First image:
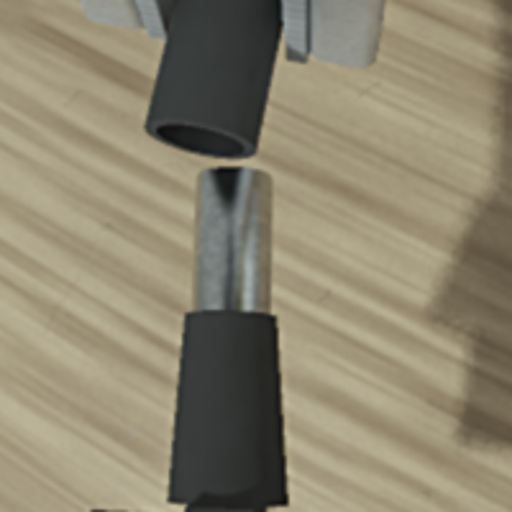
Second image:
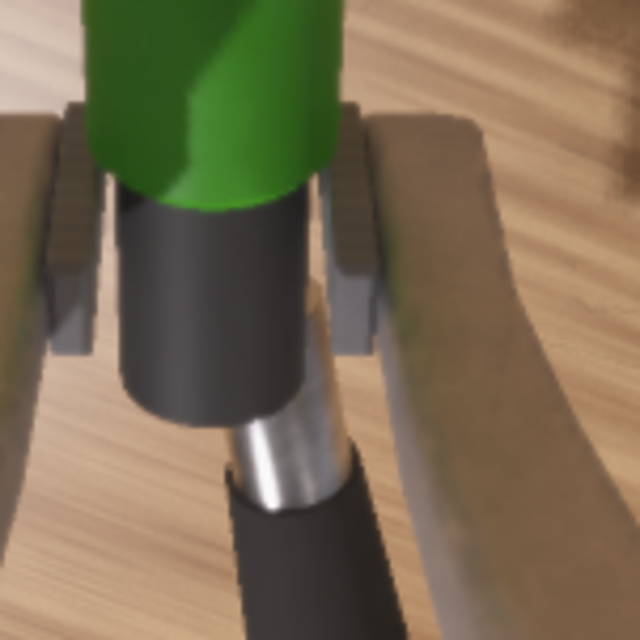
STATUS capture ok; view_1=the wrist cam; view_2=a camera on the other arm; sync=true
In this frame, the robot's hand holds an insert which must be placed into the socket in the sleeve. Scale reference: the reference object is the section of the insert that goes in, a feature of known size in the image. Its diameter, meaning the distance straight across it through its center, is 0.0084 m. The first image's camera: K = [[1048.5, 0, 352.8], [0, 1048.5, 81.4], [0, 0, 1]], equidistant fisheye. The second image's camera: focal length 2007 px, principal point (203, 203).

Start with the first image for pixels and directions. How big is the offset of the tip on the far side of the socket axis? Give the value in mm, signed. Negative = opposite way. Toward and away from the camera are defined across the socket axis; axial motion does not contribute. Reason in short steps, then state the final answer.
The first image: tip at (234, 176), socket at (200, 140)
The second image: tip at (259, 299), socket at (212, 368)
Let g be the gap along the axis, d the offset away from the first image's camera, and s the offset to the right in the first image
s ≈ 4.3 mm
In the first image it looks 2.9 mm out along the axis: 0.96 g + 0.27 d - 0.01 s = 2.9
In the second image it looks -4.6 mm out along the axis: 0.78 g - 0.61 d - 0.09 s = -4.6
Solving: g = 0.8 mm, d = 8.0 mm
Answer: 8.0
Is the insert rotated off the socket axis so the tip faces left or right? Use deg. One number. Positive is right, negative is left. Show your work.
Tip at (234, 176)
30 mm back along its center line: (228, 458)
If it were straight, that would be at (178, 453)
The difference has a component of 50.0 px right
At about 9.81 px/mm, that's 50.0 / 9.81 = 5.1 mm
Its tail end leans asin(5.1 / 30) = 10° that way, so its tip points left
Answer: -10
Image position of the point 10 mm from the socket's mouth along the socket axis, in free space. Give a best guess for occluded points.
(178, 236)
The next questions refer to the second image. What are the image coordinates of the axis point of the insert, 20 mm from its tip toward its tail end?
(302, 518)
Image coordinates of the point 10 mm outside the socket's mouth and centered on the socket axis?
(212, 489)
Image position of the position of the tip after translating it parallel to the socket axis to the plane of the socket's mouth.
(259, 289)
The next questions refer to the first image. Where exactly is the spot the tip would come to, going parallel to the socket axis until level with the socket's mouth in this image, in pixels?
(236, 168)
